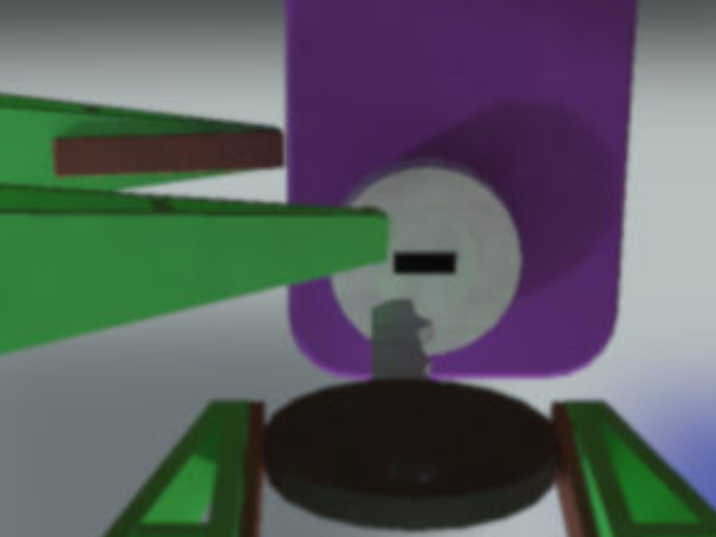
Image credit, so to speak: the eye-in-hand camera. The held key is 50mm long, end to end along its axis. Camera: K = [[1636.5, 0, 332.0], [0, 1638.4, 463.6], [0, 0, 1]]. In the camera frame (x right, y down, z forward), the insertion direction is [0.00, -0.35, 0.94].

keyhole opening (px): (425, 263)
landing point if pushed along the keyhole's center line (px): (395, 263)
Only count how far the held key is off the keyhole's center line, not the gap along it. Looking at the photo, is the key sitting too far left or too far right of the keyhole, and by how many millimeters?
Too far left, 3.5 mm
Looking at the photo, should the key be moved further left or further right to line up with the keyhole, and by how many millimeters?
Further right, 3.5 mm
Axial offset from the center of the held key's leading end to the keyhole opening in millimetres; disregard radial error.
Hard to tell when looking along the axis: roughly 5 to 26 mm. A side view would settle it.
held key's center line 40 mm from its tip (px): (410, 464)
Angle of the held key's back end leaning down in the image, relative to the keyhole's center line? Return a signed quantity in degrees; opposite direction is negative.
5
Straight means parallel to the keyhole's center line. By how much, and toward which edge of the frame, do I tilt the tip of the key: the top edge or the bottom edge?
5° toward the bottom edge
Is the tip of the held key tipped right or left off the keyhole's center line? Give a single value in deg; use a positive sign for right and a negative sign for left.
1
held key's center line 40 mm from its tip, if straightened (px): (421, 428)
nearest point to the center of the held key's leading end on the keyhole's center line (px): (435, 306)
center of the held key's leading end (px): (402, 307)
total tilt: 5 degrees
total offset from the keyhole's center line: 3.5 mm
